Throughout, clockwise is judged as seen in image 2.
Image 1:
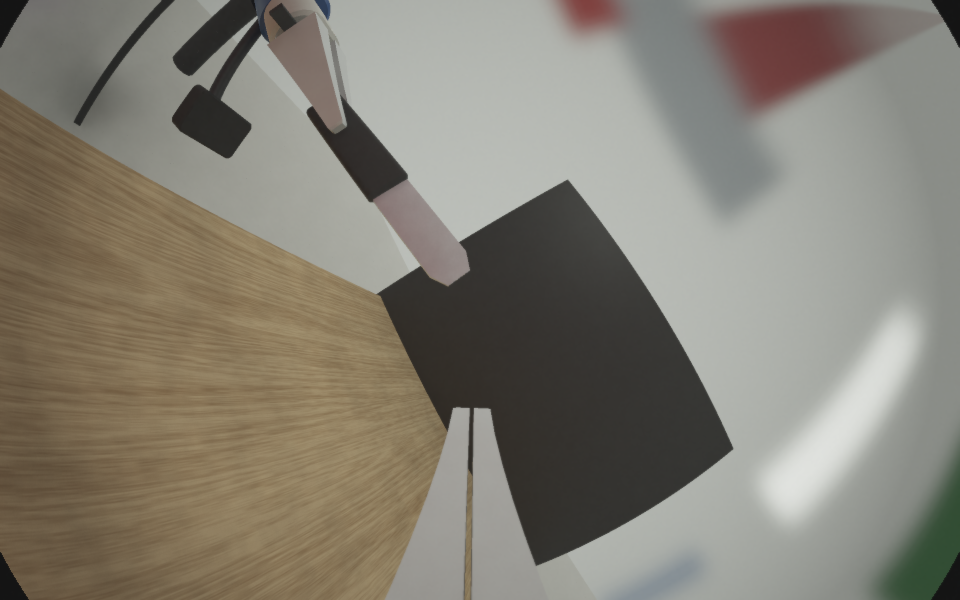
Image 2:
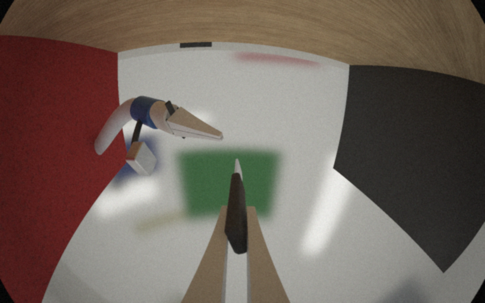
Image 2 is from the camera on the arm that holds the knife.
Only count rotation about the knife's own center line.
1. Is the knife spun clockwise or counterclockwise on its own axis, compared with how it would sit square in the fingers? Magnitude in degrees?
counterclockwise, 18°

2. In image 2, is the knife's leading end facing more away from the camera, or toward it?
away

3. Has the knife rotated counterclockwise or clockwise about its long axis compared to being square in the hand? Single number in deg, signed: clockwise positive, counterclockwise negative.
-18
